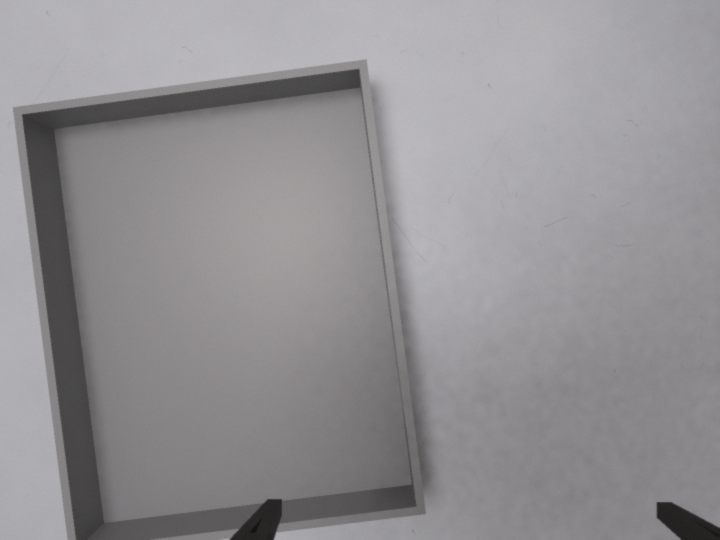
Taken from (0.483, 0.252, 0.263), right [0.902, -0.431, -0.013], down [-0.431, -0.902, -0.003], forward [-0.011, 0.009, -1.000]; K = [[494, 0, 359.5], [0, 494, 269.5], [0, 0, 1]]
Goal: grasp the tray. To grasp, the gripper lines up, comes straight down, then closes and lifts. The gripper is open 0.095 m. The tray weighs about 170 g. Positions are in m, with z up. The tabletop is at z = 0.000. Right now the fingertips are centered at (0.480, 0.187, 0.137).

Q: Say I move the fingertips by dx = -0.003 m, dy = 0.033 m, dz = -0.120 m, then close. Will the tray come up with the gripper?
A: Yes
